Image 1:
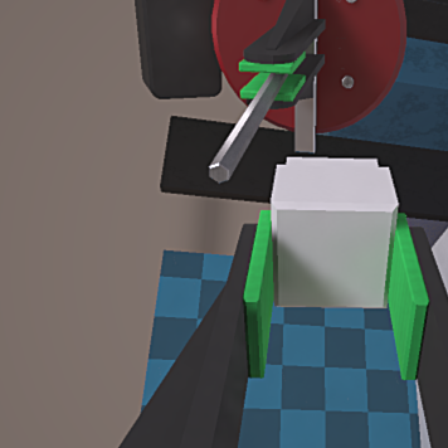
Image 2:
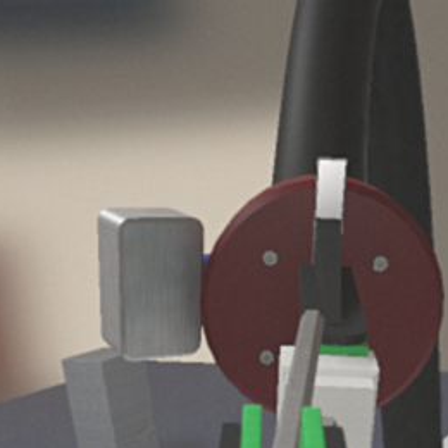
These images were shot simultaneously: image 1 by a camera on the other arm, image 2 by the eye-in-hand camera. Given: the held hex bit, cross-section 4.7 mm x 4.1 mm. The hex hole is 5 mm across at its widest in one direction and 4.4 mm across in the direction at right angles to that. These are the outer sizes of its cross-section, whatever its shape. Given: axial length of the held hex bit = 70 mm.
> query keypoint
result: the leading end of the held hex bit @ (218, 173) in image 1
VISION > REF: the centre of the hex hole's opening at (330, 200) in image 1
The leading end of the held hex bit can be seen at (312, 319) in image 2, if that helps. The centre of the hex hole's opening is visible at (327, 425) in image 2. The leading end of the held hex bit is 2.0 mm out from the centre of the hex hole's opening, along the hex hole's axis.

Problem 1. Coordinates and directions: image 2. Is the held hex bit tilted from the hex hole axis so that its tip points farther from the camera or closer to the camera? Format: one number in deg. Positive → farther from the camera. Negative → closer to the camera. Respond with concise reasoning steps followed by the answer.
If it were straight, the held hex bit would be seen about 14° from end-on
It's seen about 22° from end-on
Its tail end leans 22 - 14 = 8° farther from the camera, so its tip points closer to the camera
Answer: -8
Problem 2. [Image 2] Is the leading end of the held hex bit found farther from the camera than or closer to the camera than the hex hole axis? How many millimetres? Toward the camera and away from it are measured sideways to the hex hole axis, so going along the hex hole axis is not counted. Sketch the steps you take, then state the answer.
Image 2: tip at (312, 319), hex hole at (327, 425)
Image 1: tip at (218, 173), hex hole at (330, 200)
Let g be the gap along the axis, d the offset away from image 2's camera, and s the offset to the right in image 2
s ≈ -1.3 mm
In image 2 it looks -21.3 mm out along the axis: 0.38 g + 0.93 d + 0.01 s = -21.3
In image 1 it looks 6.3 mm out along the axis: 0.44 g - 0.18 d - 0.88 s = 6.3
Solving: g = 2.0 mm, d = -23.7 mm
Answer: 23.7 mm closer
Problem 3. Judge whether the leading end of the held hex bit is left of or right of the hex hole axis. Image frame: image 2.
left
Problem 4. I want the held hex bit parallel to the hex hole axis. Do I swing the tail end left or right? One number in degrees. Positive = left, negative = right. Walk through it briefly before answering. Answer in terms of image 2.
Tip at (312, 319)
30 mm back along its center line: (300, 386)
If it were straight, that would be at (315, 365)
The difference has a component of 16.9 px left
At about 6.1 px/mm, that's 16.9 / 6.1 = 2.8 mm
Its tail end leans asin(2.8 / 30) = 5° that way, so its tip points right
Answer: -5
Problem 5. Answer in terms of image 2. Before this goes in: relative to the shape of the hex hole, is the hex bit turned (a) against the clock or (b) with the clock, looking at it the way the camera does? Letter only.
a
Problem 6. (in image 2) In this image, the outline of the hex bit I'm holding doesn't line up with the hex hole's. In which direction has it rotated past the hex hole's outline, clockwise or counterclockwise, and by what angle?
Counterclockwise, 6°.
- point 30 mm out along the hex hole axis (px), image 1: (328, 148)
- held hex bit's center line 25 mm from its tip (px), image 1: (247, 126)
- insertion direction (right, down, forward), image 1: [0.02, 0.54, -0.84]
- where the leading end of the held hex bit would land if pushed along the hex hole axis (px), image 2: (312, 316)
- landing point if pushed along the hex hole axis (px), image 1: (217, 177)
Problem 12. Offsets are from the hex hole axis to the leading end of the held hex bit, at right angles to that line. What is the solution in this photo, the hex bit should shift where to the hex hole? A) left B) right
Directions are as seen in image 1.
B
